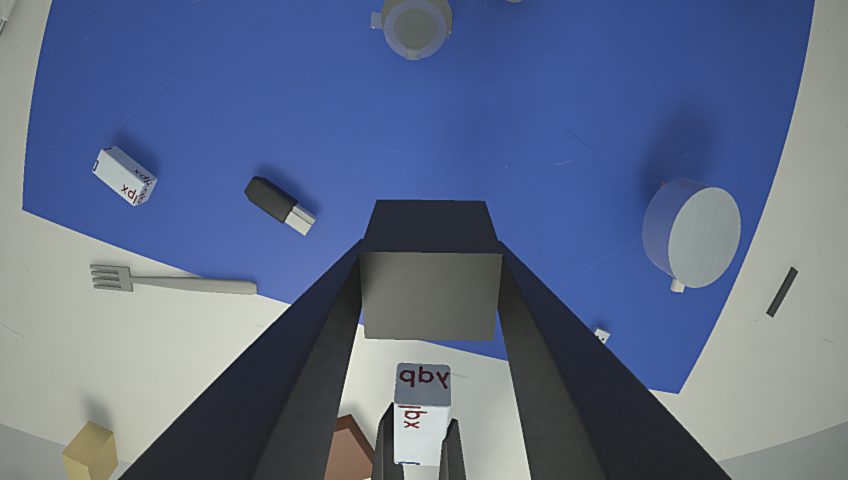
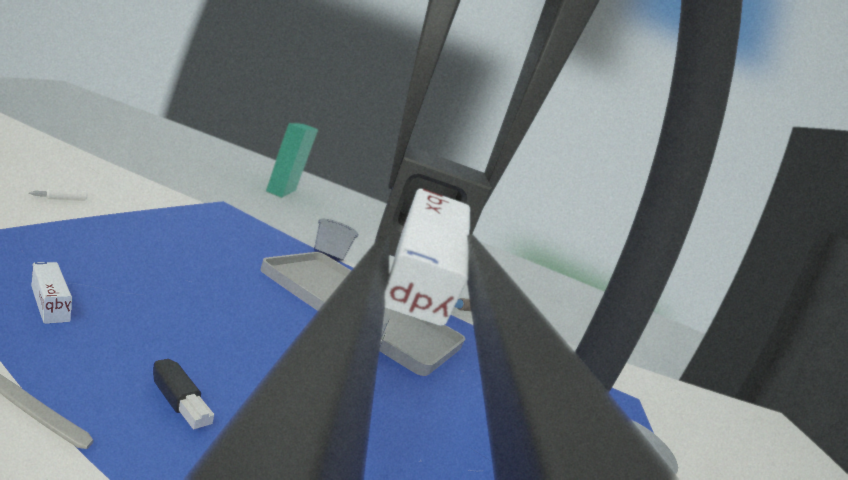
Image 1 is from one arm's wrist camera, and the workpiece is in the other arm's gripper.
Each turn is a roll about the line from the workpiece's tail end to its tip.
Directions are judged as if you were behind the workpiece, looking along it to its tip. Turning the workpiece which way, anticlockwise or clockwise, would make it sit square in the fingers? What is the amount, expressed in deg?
Anticlockwise, 19 degrees
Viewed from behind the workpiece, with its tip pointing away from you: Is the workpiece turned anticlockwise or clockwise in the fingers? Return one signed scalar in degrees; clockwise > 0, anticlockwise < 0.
19
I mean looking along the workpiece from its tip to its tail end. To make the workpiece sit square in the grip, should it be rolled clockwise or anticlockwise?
Clockwise
